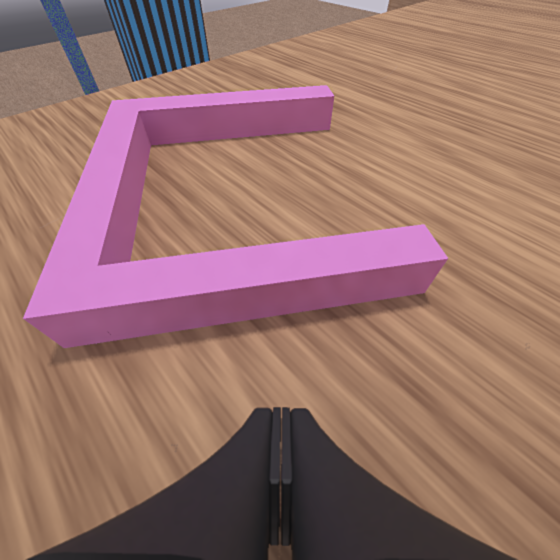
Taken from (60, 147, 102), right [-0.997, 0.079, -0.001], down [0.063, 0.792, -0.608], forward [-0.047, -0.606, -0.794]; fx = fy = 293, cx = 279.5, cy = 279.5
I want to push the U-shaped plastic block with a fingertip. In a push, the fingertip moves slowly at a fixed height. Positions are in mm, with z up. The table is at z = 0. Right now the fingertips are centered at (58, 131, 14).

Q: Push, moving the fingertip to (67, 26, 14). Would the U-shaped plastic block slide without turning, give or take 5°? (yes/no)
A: no
